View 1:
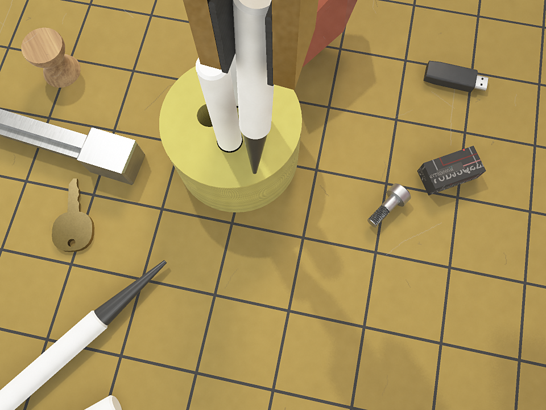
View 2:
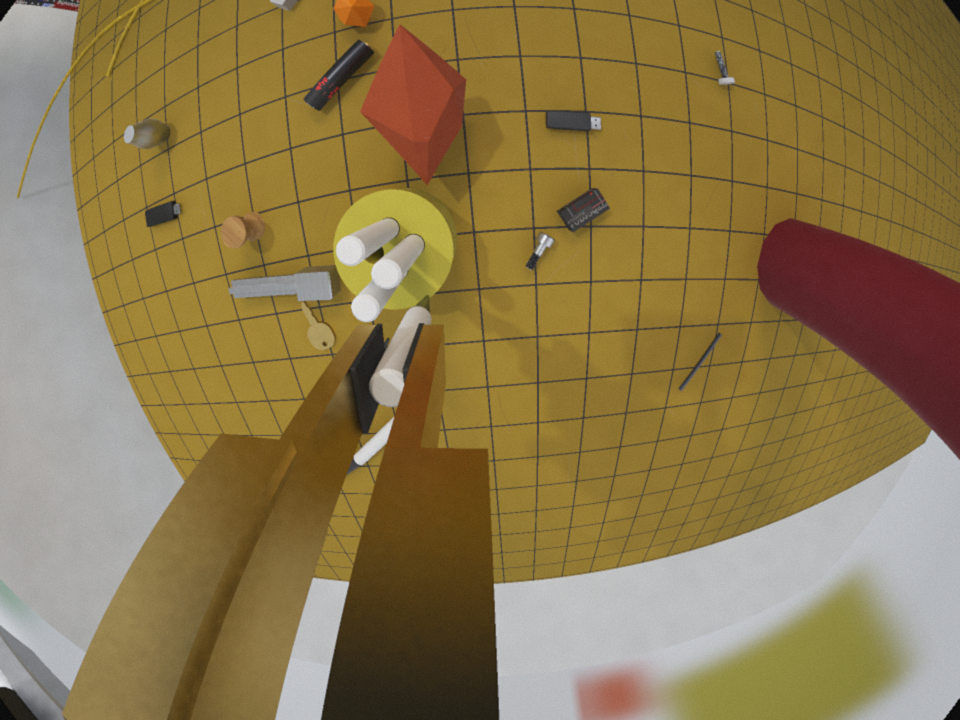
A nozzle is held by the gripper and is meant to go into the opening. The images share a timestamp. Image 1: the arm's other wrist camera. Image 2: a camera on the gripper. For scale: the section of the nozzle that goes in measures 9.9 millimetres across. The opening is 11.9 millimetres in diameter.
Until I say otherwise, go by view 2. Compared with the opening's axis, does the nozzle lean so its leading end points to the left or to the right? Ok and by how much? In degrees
2° left
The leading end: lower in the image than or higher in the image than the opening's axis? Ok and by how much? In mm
23.0 mm lower
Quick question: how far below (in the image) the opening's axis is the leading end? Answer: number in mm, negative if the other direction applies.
23.0
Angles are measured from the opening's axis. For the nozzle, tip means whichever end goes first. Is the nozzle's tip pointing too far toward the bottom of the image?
Yes
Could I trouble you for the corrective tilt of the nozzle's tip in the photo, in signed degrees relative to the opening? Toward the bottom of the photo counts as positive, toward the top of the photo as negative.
-4°
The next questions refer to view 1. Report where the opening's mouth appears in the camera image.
(209,115)
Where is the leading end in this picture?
(254,171)
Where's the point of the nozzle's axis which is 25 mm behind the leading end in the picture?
(254,145)
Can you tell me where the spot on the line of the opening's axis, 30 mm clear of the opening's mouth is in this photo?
(199,81)
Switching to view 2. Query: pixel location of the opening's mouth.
(373,253)
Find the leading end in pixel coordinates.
(427,296)
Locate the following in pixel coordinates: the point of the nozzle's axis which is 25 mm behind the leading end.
(422,309)
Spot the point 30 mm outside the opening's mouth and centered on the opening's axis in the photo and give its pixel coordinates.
(356,266)
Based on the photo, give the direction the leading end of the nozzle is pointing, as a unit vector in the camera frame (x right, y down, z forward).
[-0.04, -0.39, 0.92]
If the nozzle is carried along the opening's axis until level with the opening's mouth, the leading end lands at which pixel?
(429,292)
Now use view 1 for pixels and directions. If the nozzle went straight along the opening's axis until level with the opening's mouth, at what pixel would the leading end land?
(255,177)
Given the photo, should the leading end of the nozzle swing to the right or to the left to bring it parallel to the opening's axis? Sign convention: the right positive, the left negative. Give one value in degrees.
4
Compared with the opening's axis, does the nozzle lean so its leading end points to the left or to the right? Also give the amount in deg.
4° left
